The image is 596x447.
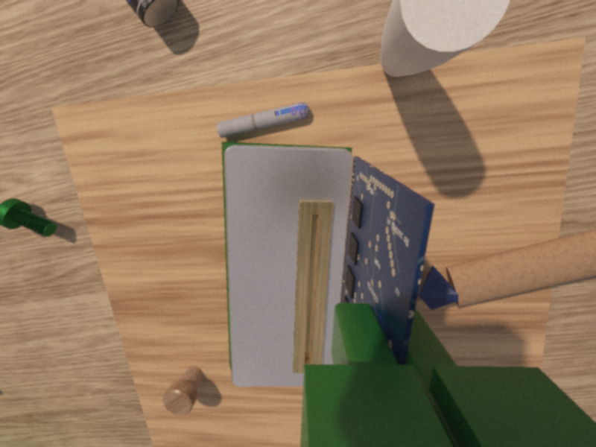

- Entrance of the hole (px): (311, 295)
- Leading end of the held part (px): (345, 268)
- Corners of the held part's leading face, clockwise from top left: (353, 162), (357, 162), (338, 352), (335, 352)
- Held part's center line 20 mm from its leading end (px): (355, 292)
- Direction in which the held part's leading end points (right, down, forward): [-0.06, -0.34, 0.94]
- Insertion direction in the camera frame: [-0.04, -0.31, 0.95]
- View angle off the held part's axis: 30°
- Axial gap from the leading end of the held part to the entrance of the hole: 4.1 cm
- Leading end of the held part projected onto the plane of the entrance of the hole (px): (331, 235)
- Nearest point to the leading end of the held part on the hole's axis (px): (318, 340)

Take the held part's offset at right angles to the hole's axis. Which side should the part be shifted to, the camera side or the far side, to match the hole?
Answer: The far side, 33 mm.

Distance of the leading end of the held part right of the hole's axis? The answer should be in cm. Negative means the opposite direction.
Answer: 2.0

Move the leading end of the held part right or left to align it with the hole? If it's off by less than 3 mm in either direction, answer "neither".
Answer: Left

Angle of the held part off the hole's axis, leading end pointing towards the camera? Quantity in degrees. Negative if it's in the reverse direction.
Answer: 2

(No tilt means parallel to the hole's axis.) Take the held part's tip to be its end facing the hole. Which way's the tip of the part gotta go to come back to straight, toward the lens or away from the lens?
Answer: Away
